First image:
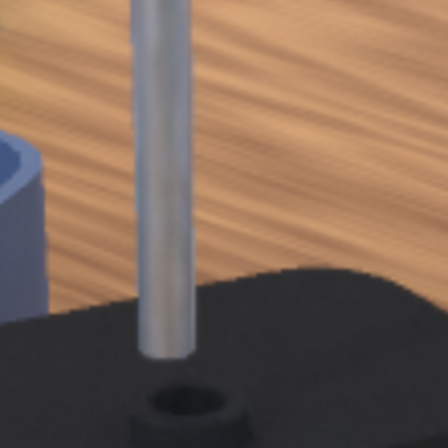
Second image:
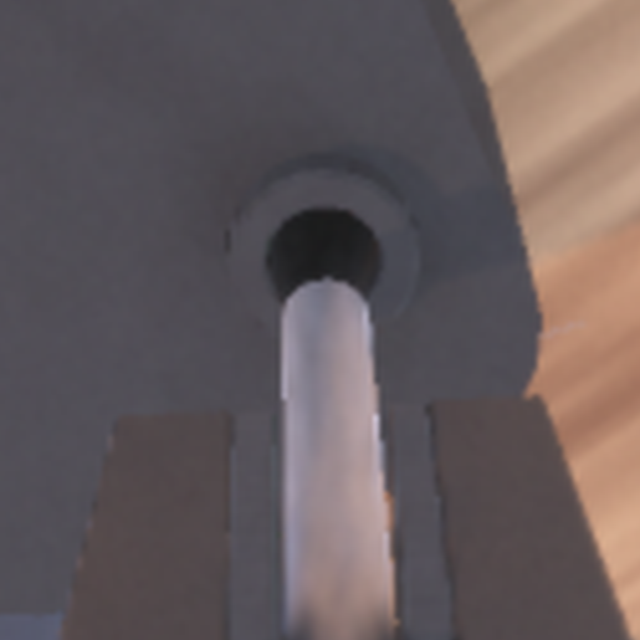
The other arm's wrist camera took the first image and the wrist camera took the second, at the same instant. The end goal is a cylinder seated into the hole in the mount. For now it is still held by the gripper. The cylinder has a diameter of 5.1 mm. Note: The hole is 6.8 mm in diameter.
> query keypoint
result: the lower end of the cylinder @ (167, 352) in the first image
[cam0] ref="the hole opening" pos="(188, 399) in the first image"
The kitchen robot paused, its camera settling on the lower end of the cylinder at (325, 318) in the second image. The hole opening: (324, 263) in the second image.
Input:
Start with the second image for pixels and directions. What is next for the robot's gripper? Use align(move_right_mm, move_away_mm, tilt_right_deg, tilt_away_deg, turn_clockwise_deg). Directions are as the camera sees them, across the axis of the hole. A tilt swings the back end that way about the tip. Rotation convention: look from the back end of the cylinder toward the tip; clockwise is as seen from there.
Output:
align(0.1, -1.8, 0, 0, 0)
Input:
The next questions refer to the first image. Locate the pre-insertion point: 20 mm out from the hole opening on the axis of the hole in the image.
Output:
(185, 183)
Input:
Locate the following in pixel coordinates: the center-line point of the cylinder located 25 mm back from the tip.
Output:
(162, 74)
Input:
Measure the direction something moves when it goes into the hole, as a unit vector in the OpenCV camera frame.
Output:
[-0.03, 0.86, 0.51]
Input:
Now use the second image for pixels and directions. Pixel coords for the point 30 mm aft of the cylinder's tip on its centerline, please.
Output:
(335, 530)
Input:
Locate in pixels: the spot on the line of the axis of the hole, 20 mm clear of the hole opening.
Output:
(330, 386)
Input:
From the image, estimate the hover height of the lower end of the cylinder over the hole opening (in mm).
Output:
5 mm
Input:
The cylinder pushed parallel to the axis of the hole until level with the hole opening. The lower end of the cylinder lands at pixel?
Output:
(324, 291)
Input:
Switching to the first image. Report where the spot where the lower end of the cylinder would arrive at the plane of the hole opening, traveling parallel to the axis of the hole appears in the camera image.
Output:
(168, 400)
